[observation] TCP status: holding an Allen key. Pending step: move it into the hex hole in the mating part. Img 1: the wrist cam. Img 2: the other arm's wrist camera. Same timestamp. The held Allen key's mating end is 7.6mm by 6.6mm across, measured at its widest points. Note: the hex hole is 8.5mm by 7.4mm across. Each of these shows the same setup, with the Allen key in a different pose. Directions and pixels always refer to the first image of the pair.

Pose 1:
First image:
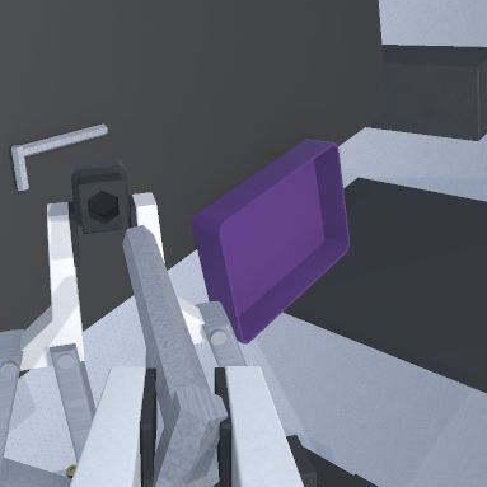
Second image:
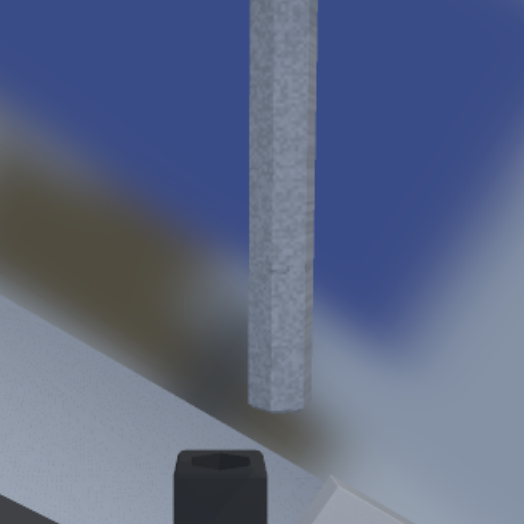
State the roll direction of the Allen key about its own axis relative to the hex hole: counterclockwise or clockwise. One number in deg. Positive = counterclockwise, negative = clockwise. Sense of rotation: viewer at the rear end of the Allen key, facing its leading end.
-20

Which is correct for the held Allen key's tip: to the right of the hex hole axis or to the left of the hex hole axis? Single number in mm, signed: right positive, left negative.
5.7

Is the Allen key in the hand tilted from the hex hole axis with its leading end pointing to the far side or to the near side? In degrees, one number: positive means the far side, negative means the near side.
-6

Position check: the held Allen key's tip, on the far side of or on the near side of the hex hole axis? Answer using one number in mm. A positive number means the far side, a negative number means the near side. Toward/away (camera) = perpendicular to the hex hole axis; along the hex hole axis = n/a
7.5
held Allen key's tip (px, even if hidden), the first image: (138, 238)

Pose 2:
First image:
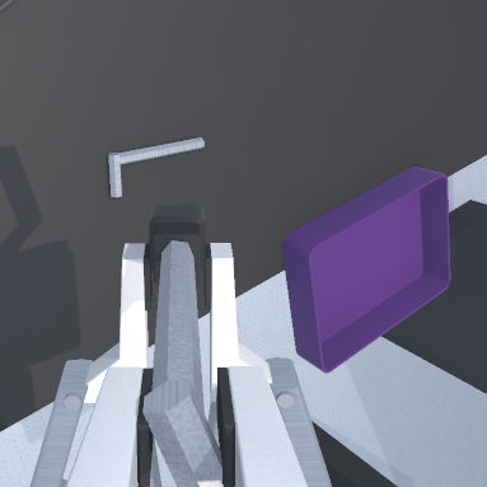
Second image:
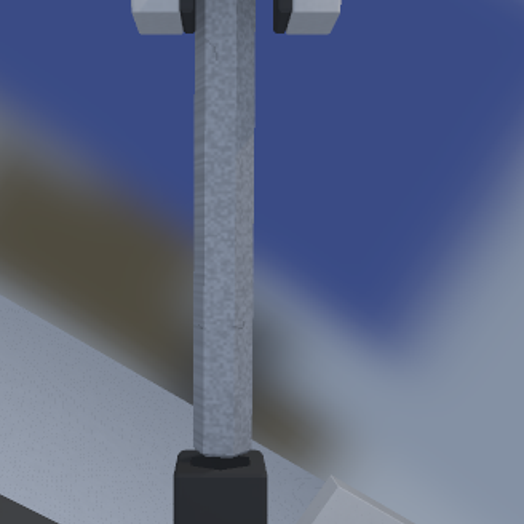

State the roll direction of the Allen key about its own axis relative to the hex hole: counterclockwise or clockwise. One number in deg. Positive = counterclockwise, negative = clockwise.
22

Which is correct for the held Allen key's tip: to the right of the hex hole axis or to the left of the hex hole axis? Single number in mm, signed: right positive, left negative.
0.2

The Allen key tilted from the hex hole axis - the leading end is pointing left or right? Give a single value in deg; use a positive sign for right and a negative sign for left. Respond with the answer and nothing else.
0

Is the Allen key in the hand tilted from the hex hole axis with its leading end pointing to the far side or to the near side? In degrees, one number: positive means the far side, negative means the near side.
-1

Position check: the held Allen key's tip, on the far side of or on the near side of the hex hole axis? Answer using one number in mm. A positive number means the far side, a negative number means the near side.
-1.8
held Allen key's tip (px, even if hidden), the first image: (177, 254)
